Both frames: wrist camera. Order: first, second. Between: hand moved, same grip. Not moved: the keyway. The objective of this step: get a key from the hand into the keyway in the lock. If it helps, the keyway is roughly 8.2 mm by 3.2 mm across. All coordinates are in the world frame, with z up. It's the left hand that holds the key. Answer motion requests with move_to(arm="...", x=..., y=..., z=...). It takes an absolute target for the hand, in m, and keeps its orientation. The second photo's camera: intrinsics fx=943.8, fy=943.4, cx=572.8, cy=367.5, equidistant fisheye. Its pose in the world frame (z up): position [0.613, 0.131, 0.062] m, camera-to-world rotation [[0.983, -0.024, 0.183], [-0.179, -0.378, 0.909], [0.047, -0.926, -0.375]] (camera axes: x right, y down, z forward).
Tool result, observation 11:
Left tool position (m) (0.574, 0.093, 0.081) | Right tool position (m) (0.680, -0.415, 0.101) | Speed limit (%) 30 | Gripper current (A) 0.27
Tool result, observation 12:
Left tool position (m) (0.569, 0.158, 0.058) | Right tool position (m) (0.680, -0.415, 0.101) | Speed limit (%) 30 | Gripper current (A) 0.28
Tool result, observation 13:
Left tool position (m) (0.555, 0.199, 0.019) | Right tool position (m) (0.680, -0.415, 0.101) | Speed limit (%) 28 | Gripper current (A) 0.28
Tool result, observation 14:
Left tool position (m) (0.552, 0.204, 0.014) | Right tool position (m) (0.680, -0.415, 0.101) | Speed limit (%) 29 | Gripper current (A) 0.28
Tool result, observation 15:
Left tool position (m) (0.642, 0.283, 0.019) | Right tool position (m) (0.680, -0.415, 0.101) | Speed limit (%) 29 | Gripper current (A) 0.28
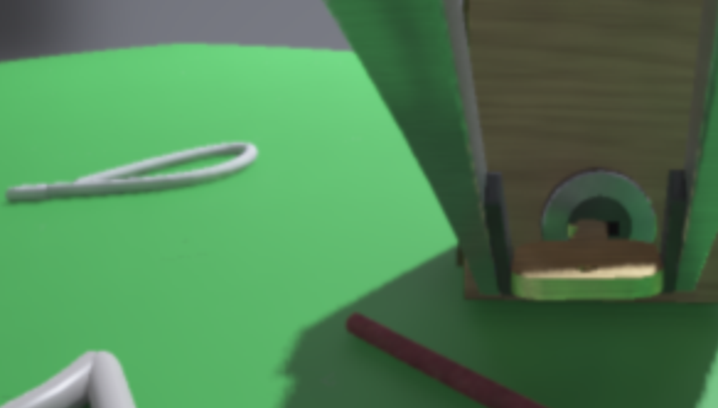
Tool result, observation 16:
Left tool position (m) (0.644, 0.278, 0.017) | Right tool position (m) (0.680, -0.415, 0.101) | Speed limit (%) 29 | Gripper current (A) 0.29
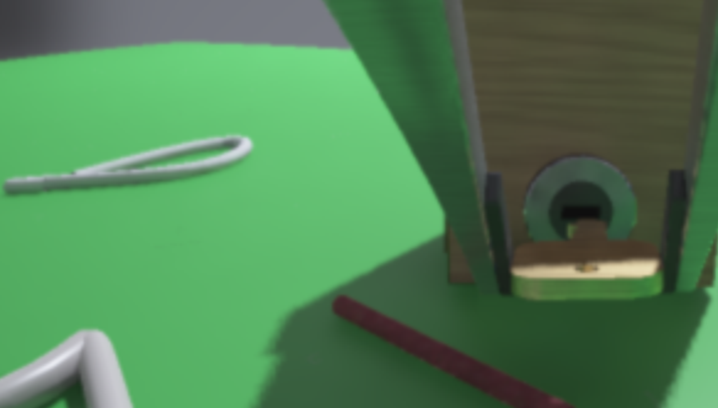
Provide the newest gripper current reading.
0.29 A
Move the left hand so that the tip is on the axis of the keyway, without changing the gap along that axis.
move_to(arm="left", x=0.644, y=0.278, z=0.017)
